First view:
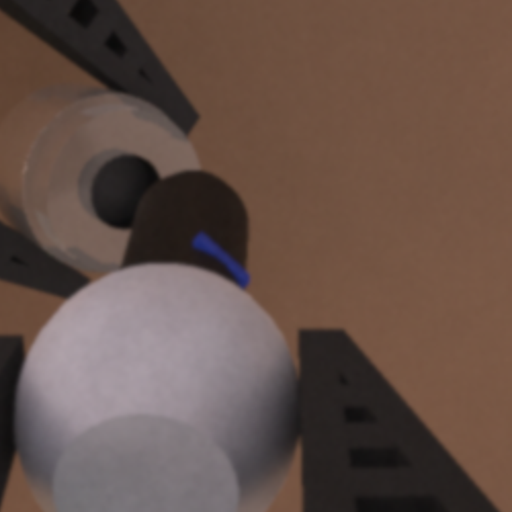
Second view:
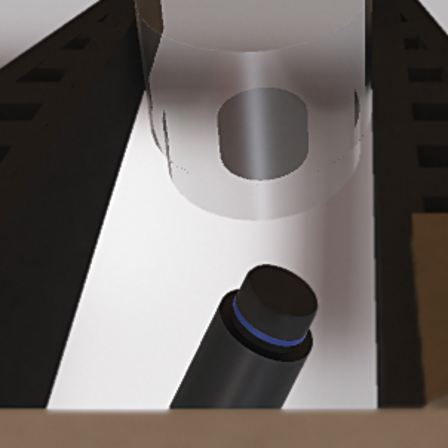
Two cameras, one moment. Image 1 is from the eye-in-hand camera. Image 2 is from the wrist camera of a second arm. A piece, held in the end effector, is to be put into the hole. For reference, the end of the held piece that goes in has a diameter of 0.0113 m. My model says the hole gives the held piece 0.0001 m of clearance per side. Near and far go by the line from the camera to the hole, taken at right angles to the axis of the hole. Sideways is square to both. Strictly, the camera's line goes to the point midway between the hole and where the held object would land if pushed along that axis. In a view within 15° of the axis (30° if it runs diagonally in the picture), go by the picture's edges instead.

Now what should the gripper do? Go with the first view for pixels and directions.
Swing the piece's tail end 22° toward the top of the picture and 22° away from the viewer, pivoting on its tip. Shift the piece 1.9 mm toward the bottom of the picture and 1.1 mm away from the viewer. Then guide it straight in.
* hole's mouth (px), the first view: (127, 192)
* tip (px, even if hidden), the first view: (195, 208)
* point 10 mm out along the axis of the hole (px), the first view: (153, 204)
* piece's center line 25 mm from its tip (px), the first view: (180, 291)
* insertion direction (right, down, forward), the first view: [-0.49, -0.20, 0.85]
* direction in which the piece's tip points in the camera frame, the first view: [-0.01, -0.39, 0.92]
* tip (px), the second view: (283, 289)
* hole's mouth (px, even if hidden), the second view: (264, 149)
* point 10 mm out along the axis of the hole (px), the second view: (268, 207)
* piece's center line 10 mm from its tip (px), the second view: (253, 348)
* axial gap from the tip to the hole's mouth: 23.8 mm
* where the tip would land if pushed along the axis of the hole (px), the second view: (276, 156)
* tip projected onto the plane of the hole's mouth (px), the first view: (126, 178)

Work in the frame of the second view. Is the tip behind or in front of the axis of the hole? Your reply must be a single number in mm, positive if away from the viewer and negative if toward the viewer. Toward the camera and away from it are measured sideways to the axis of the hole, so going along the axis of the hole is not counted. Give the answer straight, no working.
-1.6

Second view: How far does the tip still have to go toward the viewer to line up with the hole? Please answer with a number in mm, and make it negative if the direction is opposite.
-1.6
